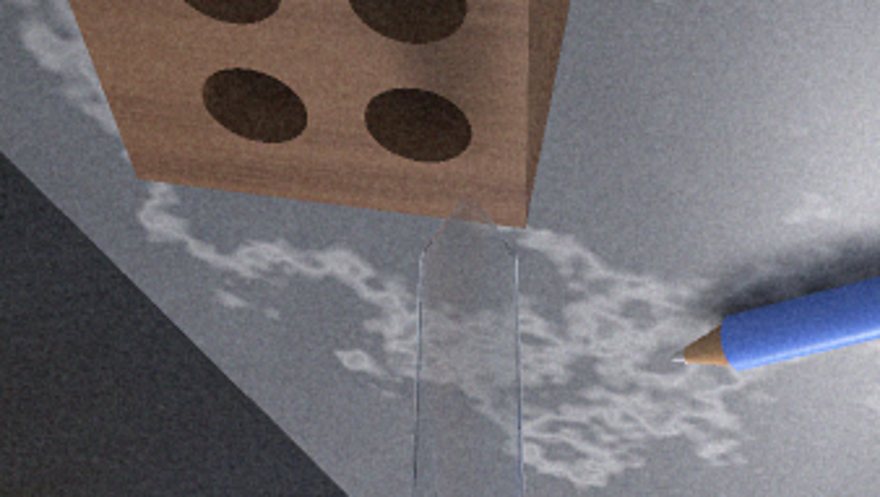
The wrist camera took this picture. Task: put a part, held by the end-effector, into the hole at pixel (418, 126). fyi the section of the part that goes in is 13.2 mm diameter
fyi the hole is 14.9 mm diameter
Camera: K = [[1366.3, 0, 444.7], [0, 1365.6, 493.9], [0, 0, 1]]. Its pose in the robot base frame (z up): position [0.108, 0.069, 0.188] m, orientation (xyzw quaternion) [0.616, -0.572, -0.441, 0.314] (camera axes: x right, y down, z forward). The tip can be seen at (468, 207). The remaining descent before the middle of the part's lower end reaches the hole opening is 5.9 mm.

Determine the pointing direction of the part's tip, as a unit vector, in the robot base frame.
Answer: [-0.21, 0.18, -0.96]
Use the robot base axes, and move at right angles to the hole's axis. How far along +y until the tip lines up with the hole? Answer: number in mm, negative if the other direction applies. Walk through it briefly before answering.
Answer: Move right ≈ -9.3 mm, along [-0.19, -0.98, 0.00]
Move to the far side ≈ -6.9 mm, along [-0.98, 0.19, 0.00]
y: -9.3 × -0.98 + -6.9 × 0.19 = 7.8 mm
Final answer: 7.8
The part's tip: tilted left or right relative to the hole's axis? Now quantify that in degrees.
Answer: Left, 8°
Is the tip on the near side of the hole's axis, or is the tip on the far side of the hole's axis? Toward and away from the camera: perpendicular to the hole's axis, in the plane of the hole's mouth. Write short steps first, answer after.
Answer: Tip at (468, 207), hole at (418, 126)
Gap along the axis ≈ 5.9 mm
Pushed straight in, it lands at (476, 173)
Its miss has a component of 31.7 px to the far side
Scale that way ≈ 4.61 px/mm
Offset = 31.7 / 4.61 = 6.9 mm
Final answer: Far side
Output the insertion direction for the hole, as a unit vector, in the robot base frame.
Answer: [0.00, 0.00, -1.00]
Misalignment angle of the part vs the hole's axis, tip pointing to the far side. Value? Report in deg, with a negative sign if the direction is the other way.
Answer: 14
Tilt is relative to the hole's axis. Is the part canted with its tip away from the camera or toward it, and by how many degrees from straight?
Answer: Tip away from the camera, 14°
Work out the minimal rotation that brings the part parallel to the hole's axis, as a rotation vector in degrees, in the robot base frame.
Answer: [-10, -12, 0]
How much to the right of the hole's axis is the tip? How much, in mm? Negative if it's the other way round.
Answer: 9.3
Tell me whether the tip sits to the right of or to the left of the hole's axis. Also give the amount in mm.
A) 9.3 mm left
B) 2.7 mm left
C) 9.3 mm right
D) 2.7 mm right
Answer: C
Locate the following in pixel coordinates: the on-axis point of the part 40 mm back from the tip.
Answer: (468, 427)
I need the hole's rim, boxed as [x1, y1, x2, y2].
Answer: [364, 87, 471, 162]
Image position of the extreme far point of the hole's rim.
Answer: (411, 160)
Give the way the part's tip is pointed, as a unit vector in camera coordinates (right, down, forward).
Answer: [0.01, -0.79, 0.61]
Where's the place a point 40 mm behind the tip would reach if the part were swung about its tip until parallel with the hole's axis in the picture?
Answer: (412, 461)
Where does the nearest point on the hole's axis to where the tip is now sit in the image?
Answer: (409, 160)
